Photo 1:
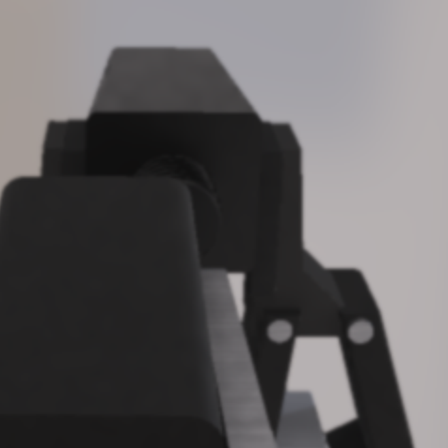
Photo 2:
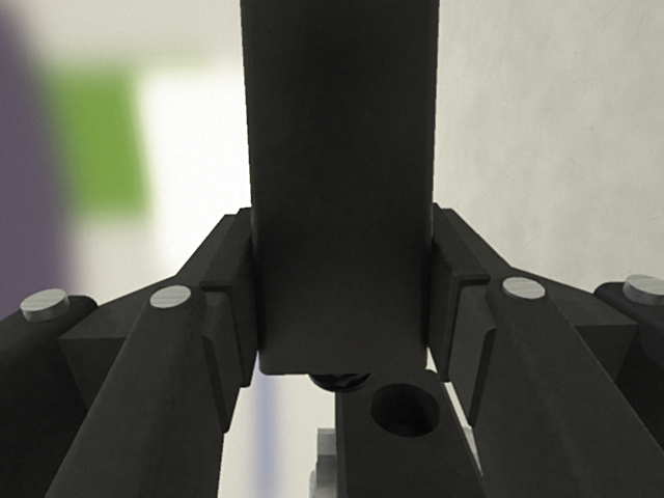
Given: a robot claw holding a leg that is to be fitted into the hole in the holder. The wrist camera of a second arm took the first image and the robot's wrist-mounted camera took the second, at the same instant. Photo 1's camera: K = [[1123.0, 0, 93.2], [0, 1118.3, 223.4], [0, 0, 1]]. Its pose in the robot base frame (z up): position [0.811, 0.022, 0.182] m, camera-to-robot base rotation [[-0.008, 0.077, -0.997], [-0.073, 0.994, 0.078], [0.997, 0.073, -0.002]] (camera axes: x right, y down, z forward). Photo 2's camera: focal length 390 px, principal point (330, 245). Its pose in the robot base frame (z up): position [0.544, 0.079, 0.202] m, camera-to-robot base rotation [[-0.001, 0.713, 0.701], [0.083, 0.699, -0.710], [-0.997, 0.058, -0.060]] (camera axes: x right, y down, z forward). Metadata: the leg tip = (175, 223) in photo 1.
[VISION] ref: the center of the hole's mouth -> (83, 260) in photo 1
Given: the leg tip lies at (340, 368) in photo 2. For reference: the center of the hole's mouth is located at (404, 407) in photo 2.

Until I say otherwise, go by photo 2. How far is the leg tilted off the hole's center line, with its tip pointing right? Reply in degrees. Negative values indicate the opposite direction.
0

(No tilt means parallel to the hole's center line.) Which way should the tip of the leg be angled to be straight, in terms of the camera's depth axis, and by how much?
Toward the camera, 5°

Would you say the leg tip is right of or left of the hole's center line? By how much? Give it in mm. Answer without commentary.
14.9 mm left

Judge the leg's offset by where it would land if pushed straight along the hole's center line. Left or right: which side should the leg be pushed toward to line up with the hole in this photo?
right

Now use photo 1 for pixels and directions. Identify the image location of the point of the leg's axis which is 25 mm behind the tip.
(169, 173)

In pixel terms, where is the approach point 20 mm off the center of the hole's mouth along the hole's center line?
(86, 204)

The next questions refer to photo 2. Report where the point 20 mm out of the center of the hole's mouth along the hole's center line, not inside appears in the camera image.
(409, 337)

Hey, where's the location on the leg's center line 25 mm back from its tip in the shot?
(339, 273)

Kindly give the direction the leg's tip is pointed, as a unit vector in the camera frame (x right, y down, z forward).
[0.02, 0.89, 0.45]

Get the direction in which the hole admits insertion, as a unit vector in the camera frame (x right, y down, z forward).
[0.02, 0.93, 0.38]

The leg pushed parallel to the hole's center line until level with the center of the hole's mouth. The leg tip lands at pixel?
(341, 406)

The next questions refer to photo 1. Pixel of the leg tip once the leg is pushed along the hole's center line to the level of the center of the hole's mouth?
(178, 255)

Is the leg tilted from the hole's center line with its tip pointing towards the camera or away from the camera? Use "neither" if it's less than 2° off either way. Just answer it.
Towards

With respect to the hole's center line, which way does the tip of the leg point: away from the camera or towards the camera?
Towards
